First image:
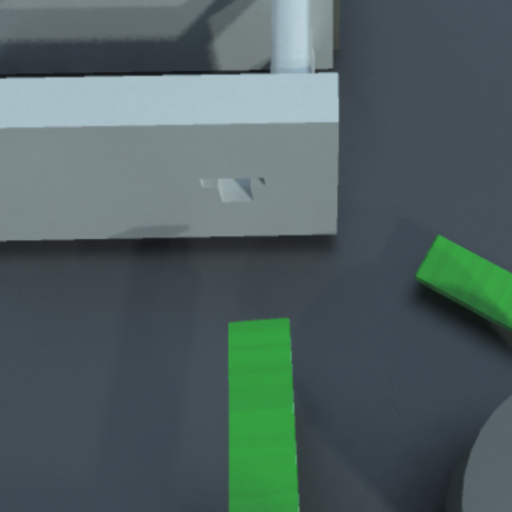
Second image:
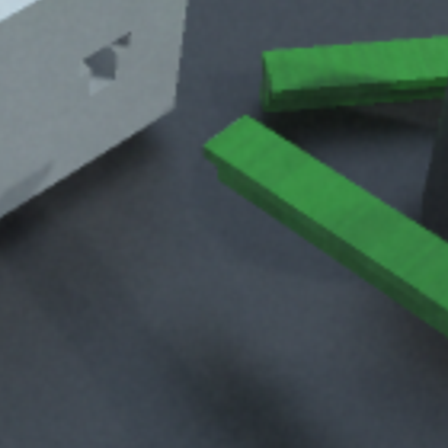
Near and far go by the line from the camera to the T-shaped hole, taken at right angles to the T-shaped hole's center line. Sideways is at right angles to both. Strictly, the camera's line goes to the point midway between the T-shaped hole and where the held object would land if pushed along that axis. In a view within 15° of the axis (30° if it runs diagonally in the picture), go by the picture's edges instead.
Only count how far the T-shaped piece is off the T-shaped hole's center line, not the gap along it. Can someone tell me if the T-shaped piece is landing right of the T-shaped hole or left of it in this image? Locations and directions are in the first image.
It's landing right of it.
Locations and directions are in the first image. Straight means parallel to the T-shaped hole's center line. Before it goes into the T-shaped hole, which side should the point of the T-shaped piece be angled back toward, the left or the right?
It should be angled back toward the right.
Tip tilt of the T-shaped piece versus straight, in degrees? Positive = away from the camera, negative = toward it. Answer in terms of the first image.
+11°
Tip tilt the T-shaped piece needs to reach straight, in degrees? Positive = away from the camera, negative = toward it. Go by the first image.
-11°
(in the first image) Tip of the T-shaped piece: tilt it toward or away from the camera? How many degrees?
Toward, 11°
